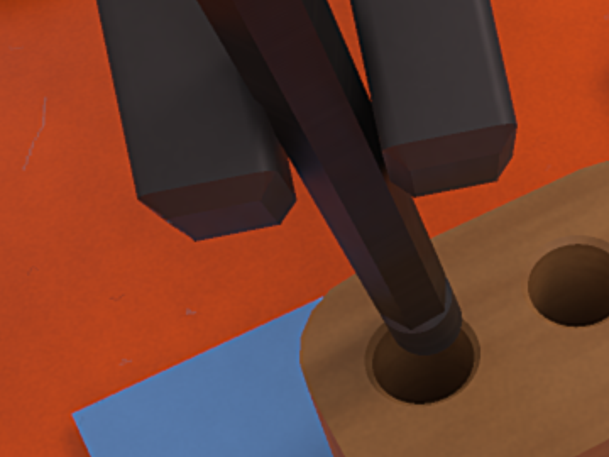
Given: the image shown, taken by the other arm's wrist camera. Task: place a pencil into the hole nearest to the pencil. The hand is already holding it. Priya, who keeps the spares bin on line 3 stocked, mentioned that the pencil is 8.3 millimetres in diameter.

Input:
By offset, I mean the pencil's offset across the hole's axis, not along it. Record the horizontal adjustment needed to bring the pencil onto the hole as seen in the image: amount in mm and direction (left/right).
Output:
1.4 mm left
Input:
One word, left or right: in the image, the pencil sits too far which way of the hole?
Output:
right
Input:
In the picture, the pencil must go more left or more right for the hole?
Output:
More left
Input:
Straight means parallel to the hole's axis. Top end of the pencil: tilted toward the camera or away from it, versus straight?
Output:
Toward
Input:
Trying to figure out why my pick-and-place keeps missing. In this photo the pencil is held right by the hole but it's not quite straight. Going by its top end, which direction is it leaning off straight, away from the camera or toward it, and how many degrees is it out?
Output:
Toward the camera, 12.1°
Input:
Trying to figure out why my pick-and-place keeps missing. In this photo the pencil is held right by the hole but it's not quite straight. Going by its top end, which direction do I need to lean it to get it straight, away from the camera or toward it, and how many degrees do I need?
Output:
Away from the camera, 12.1°
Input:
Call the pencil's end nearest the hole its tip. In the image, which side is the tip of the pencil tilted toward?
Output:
Right
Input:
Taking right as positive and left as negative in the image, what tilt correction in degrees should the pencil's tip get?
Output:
-5.0°
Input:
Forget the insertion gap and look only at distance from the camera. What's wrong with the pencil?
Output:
Too far from the camera.
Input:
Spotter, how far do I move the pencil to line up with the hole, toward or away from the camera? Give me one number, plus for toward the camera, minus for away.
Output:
+3.6 mm
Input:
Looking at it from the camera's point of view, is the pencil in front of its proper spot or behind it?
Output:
behind
